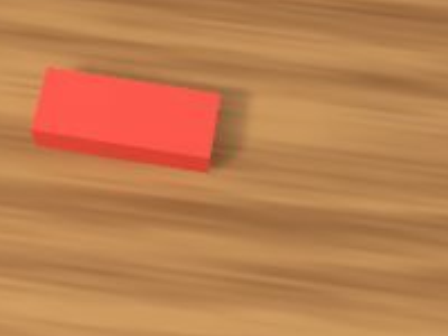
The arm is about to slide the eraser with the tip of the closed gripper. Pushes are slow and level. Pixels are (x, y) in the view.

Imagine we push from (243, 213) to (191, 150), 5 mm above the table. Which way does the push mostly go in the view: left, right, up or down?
up

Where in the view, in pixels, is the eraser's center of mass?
(127, 120)

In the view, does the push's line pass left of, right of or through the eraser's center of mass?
Right of it

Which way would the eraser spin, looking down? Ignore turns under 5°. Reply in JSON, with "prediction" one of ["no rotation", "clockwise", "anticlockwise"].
{"prediction": "anticlockwise"}
